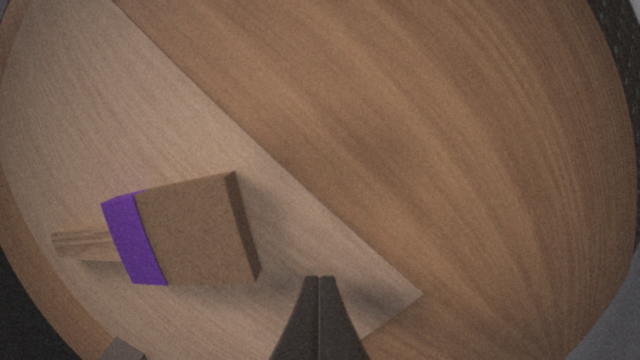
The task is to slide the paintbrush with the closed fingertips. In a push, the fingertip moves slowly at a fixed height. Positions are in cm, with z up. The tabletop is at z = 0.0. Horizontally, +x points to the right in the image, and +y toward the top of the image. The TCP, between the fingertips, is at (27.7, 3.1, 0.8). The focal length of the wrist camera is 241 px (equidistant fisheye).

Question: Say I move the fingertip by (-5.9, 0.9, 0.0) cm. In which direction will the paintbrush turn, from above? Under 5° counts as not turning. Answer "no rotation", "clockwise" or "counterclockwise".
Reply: no rotation
